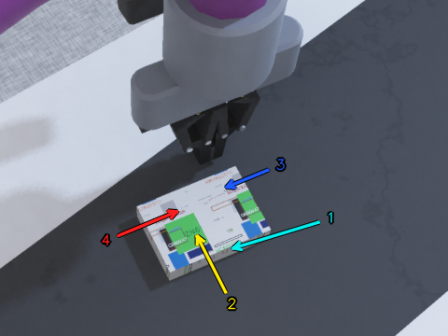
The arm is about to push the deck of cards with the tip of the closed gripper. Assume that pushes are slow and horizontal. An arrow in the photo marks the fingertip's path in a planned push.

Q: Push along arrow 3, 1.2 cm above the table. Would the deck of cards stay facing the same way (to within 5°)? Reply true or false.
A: false
